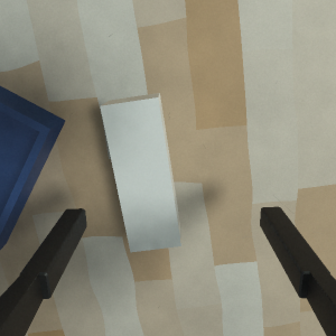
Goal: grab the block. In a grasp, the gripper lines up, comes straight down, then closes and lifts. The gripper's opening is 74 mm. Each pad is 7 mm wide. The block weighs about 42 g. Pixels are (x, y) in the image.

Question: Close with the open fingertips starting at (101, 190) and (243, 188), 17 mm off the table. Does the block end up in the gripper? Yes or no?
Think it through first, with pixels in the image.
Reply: Way in: clear.
The fingers overlap it by 4 mm from their tips.
Width at the pads: 29 mm
Once gripped, the pads press on it about 10° from head-on.
Weight: about 42 g
Center of mass: (145, 172), 7 mm horizontally from the middle of where it's gripped
The pads can hold that.
Answer: Yes
